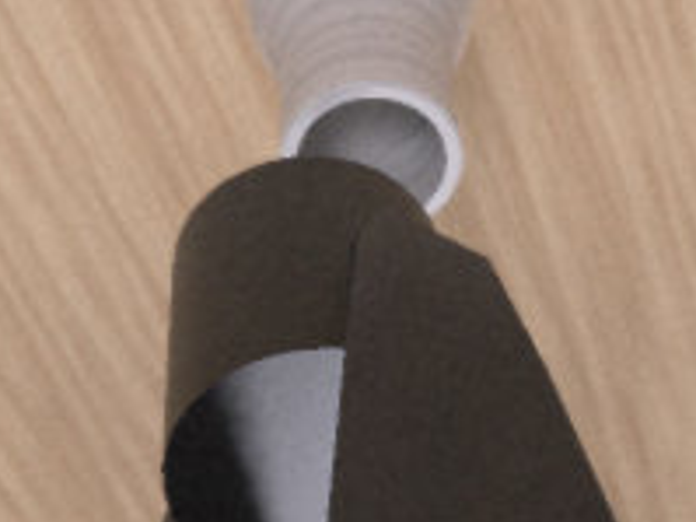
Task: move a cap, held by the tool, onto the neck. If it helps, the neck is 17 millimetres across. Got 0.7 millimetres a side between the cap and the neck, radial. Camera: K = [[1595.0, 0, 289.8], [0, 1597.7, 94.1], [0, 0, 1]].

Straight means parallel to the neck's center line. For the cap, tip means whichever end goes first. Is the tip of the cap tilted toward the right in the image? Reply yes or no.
no
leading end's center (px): (307, 267)
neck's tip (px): (371, 162)
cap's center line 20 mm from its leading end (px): (319, 431)
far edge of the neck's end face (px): (373, 237)
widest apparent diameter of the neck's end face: 184 px
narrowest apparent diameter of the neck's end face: 154 px
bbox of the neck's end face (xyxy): [279, 82, 463, 237]
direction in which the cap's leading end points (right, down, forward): [-0.03, -0.50, 0.87]
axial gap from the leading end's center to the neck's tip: 1.6 cm
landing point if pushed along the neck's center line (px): (306, 165)
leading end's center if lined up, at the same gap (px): (378, 264)
